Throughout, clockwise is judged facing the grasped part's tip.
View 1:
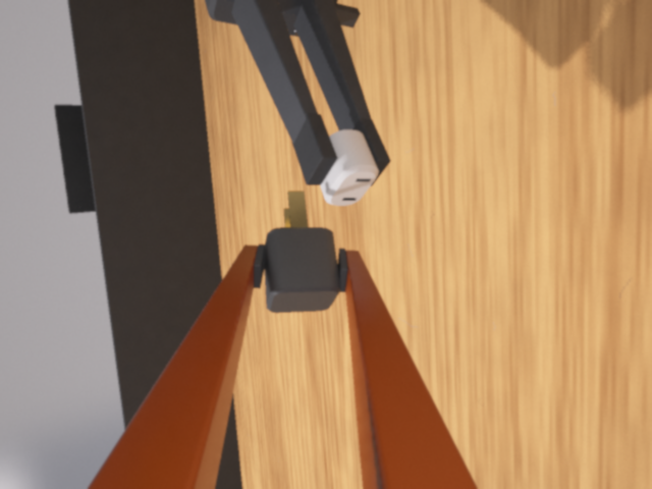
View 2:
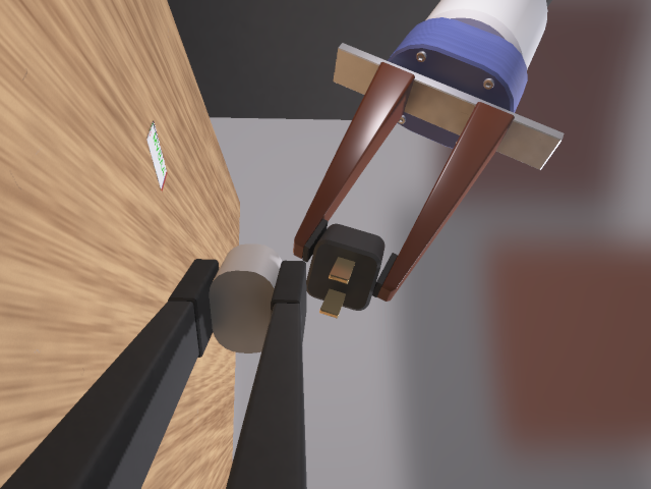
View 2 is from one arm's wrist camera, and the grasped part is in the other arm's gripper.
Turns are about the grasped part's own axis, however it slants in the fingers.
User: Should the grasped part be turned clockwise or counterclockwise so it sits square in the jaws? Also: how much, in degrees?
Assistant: Clockwise, 7°
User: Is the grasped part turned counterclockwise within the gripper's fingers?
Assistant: Yes
